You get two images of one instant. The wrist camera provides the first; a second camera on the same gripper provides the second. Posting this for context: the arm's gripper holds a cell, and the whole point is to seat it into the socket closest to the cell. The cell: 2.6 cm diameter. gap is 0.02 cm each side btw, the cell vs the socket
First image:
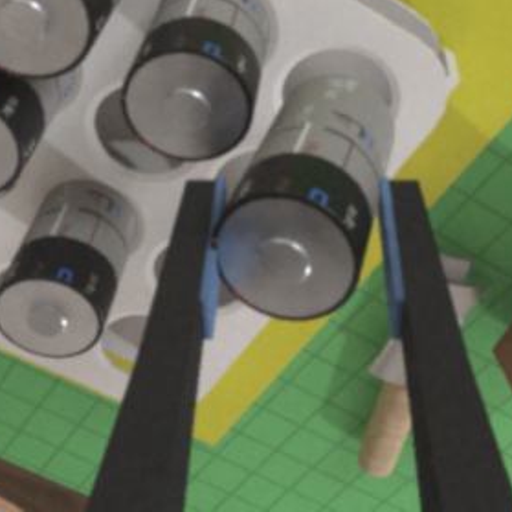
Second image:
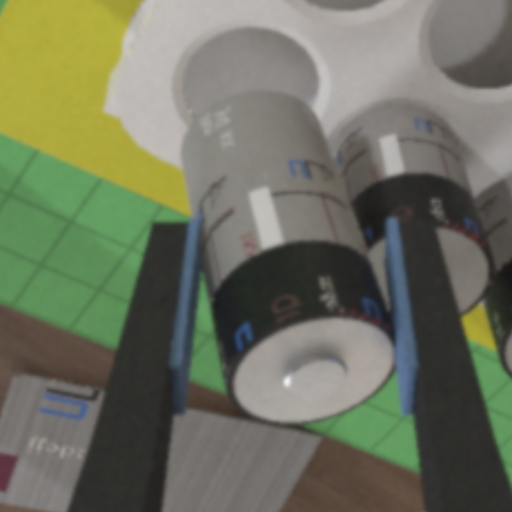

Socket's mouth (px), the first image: [336, 100]
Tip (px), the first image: [336, 128]
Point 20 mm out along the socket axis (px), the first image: [335, 147]
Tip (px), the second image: [252, 145]
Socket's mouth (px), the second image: [251, 89]
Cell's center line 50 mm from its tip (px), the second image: [314, 372]
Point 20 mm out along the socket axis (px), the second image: [253, 150]
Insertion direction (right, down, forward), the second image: [-0.05, -0.55, 0.83]
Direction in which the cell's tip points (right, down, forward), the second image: [-0.21, -0.62, 0.76]
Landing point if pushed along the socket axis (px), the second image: [250, 98]
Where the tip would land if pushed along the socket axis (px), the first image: [337, 92]

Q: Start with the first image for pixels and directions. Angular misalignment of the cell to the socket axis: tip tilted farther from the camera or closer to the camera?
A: Farther

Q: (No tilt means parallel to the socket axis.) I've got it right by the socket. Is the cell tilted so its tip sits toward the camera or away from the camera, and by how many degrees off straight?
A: Tip away from the camera, 6°

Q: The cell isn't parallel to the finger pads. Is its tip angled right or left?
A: Right

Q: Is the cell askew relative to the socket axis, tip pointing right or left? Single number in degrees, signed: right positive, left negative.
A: 9

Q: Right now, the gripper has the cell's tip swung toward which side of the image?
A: Right

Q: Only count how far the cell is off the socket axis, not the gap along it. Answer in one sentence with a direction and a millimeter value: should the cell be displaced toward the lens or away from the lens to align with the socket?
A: It should be displaced 2.1 mm away from the lens.

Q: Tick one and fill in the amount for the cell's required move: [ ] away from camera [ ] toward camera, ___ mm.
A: Away from camera, 2.1 mm
